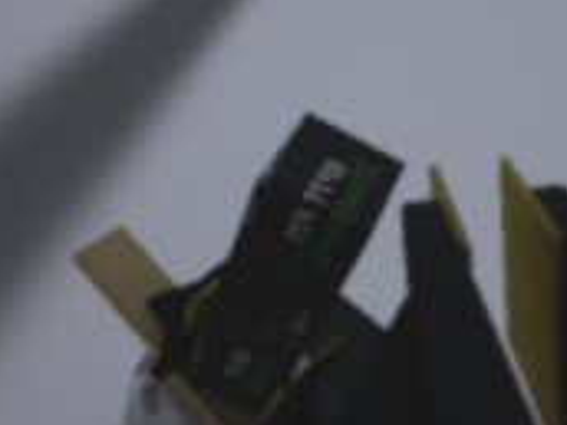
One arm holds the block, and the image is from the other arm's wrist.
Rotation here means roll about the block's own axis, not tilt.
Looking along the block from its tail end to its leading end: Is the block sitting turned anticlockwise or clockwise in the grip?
Clockwise
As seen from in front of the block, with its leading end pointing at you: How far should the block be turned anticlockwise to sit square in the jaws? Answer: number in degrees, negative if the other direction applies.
-19
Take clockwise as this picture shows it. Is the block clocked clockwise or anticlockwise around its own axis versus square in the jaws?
Anticlockwise
